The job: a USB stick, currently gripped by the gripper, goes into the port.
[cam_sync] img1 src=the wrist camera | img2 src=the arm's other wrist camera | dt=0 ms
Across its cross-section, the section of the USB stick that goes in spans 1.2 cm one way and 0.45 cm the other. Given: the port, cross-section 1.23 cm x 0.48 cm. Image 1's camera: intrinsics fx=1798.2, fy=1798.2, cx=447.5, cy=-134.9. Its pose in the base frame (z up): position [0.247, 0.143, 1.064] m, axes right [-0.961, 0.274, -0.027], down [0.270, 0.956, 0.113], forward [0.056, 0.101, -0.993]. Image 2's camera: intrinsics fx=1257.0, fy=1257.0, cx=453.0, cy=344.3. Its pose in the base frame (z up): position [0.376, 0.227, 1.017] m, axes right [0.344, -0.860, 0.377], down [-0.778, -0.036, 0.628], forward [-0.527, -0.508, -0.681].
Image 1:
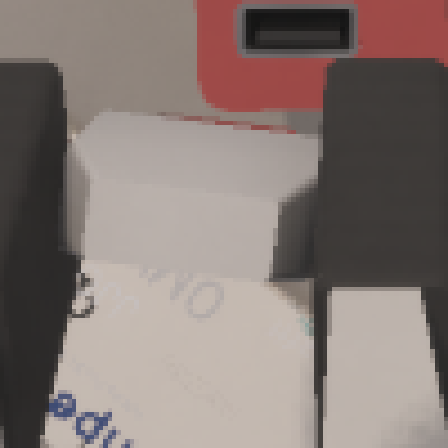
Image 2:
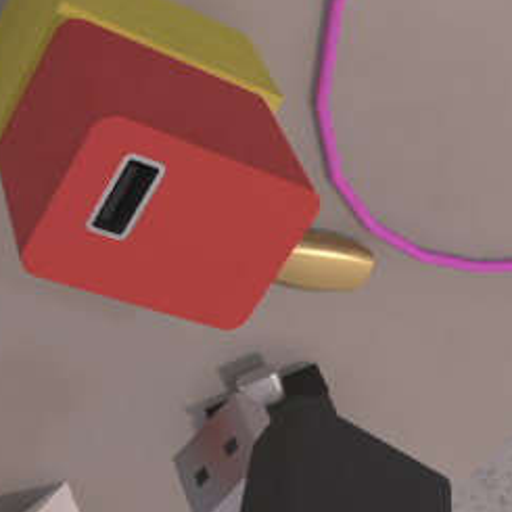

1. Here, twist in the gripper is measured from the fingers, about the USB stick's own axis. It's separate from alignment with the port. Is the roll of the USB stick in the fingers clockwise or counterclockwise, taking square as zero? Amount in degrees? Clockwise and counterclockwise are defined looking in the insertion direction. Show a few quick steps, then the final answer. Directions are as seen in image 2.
Across its tip, its midline runs from (185, 462) to (249, 395)
Square in the fingers, that would run from (191, 463) to (243, 394)
So it's rolled about 8° clockwise
So: Clockwise, 8 degrees

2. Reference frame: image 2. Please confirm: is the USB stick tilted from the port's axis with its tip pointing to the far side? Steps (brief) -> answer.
If it were straight, the USB stick would be seen about 46° from end-on
It's seen about 51° from end-on
Its back end leans 51 - 46 = 5° to the far side, so its tip points to the near side
So: No

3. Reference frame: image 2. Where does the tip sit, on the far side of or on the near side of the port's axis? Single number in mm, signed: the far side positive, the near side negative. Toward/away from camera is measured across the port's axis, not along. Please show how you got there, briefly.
Image 2: tip at (216, 429), port at (125, 197)
Image 1: tip at (223, 146), port at (297, 30)
Let g be the gap along the axis, d the offset away from image 2's camera, and s the offset to the right in image 2
s ≈ 0.8 mm
In image 2 it looks 28.5 mm out along the axis: 0.57 g + 0.82 d = 28.5
In image 1 it looks 11.8 mm out along the axis: 0.23 g - 0.93 d - 0.29 s = 11.8
Solving: g = 50.6 mm, d = -0.4 mm
So: -0.4

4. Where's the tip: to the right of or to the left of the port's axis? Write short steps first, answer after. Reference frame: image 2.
Tip at (216, 429), port at (125, 197)
Gap along the axis ≈ 50.5 mm
Pushed straight in, it lands at (129, 193)
Its miss has a component of 5.5 px right
Scale that way ≈ 7.08 px/mm
Offset = 5.5 / 7.08 = 0.8 mm
So: Right

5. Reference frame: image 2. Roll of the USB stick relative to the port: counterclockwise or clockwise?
Clockwise

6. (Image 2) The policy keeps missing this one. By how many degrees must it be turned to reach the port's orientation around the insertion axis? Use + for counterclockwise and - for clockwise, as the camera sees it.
8°
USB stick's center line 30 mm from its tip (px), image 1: (182, 226)
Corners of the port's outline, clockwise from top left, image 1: (243, 9), (350, 8), (351, 50), (244, 51)
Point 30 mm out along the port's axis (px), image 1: (263, 92)
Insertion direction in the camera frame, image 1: [0.03, -0.11, 0.99]
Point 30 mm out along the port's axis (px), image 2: (172, 325)
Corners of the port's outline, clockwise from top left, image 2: (130, 158), (160, 169), (121, 235), (91, 225)
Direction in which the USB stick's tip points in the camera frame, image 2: [-0.40, -0.69, 0.61]
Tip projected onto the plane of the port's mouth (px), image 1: (290, 27)
